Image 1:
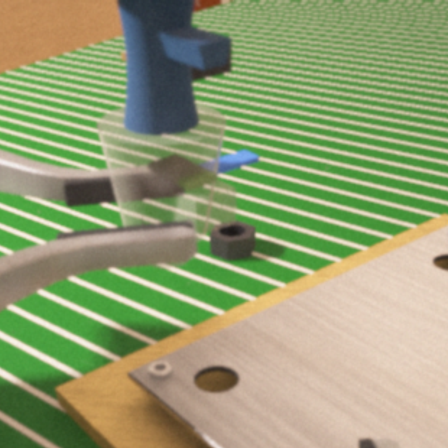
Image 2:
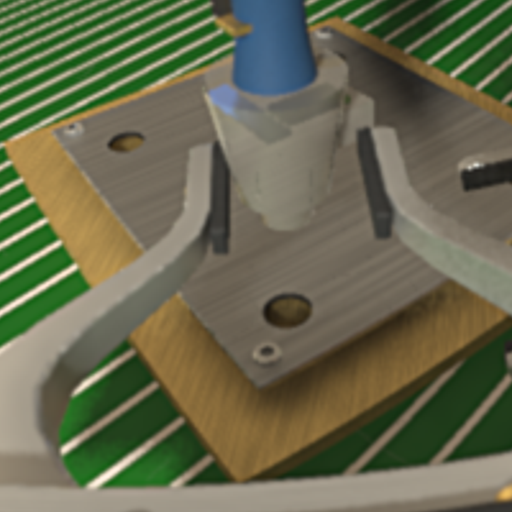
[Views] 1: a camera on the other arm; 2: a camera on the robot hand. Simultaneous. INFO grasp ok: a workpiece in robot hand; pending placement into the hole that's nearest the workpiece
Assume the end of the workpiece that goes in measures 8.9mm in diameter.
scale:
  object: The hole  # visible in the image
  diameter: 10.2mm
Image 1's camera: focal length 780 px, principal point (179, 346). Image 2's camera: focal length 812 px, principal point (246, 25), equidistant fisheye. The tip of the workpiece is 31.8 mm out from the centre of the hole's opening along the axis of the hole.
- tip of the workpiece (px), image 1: (167, 258)
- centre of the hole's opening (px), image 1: (216, 379)
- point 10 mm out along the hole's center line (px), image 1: (214, 341)
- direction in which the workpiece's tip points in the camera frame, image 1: [0.03, 0.82, 0.57]
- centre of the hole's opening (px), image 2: (287, 310)
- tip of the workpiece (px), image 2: (286, 215)
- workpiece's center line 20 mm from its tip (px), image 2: (278, 113)
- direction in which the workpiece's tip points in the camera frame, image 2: [0.09, 0.91, 0.40]
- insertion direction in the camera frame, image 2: [0.11, 0.90, 0.43]
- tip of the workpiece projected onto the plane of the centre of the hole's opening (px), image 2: (299, 340)
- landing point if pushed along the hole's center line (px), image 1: (178, 388)
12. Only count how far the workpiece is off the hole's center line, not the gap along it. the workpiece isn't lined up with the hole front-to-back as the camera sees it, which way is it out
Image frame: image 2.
forward, toward the camera
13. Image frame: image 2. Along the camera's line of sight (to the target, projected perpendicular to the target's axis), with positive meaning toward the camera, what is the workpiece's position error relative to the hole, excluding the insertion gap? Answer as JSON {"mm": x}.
{"mm": 8.6}
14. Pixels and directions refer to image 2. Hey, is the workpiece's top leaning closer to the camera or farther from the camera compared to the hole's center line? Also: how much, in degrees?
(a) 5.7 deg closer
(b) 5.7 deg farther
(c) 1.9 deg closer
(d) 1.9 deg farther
d
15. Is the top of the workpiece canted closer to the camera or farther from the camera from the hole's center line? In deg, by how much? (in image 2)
1.9 deg farther
